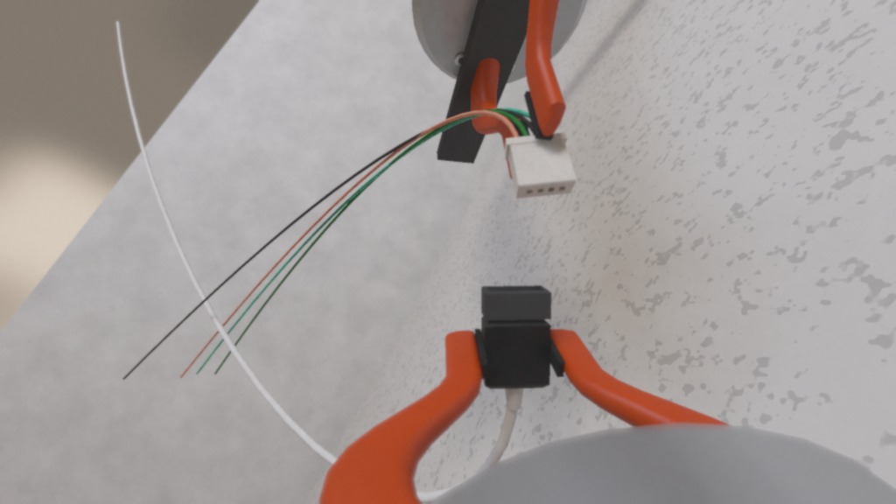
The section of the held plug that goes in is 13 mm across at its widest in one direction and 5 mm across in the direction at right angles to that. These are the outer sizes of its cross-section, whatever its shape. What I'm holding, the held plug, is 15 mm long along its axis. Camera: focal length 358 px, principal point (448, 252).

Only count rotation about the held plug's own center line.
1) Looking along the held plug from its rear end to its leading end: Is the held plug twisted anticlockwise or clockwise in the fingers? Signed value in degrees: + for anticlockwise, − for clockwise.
-16
